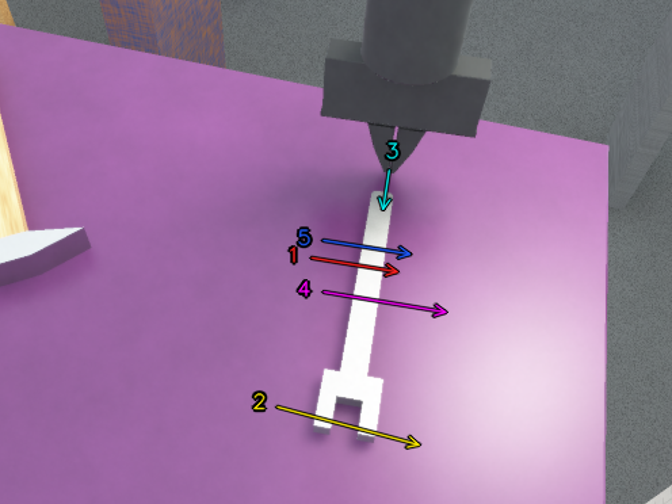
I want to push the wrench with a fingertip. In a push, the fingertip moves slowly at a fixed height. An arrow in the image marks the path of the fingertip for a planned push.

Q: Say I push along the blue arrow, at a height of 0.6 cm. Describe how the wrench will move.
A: It slides, and turns clockwise by about 20° (seen from above).
